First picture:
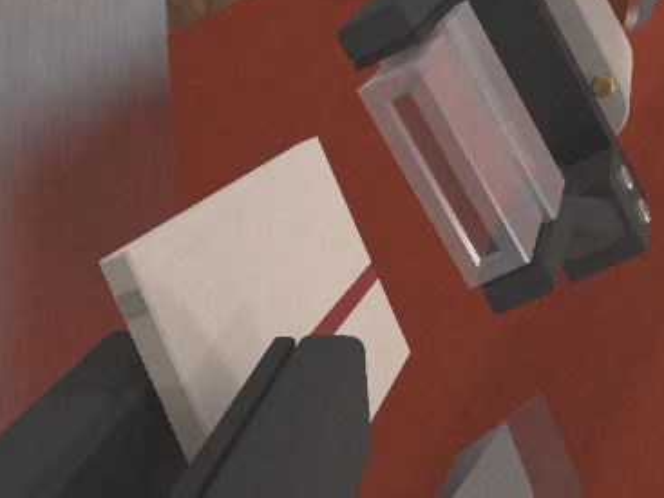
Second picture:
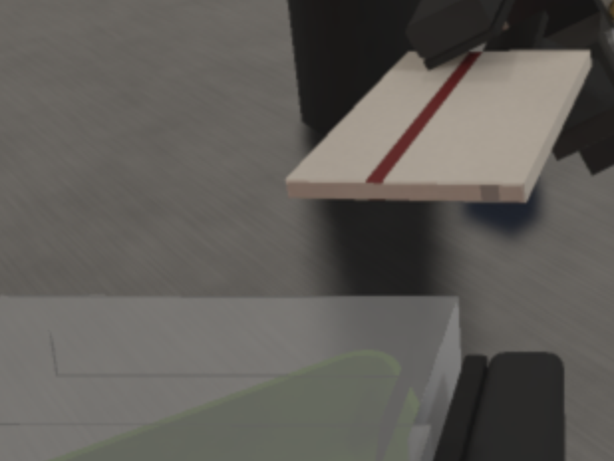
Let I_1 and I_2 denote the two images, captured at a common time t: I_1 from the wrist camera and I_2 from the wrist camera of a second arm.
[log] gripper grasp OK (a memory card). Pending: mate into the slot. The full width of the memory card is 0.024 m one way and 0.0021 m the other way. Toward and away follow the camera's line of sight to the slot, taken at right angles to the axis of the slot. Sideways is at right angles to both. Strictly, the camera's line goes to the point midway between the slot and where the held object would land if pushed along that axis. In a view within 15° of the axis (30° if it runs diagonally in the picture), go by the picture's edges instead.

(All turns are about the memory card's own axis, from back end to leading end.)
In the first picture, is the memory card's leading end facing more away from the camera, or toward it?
away

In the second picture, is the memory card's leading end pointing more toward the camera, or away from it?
toward

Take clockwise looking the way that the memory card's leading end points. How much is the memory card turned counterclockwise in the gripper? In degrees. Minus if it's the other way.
23

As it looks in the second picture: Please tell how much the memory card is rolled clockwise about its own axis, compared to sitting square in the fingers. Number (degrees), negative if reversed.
23
